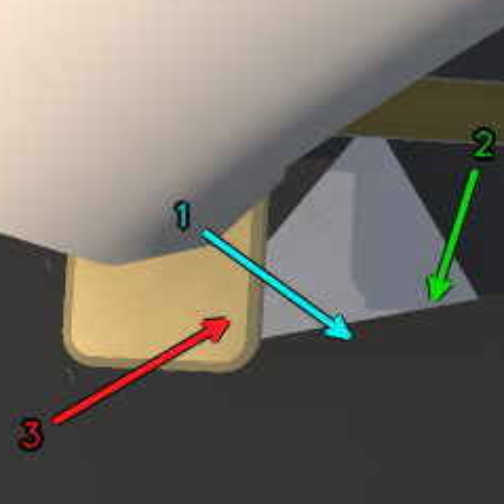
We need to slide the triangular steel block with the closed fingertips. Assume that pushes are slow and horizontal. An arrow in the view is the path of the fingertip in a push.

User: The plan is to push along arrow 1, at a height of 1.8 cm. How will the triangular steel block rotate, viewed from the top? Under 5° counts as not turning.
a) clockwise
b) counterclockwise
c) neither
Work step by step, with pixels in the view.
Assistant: The push goes from (205, 233) to (346, 335).
In the view, it goes mostly right.
The center of mass is at (341, 255).
The push's line passes below the center of mass.
Pushing right, below the center of mass, turns it counterclockwise.
Answer: b
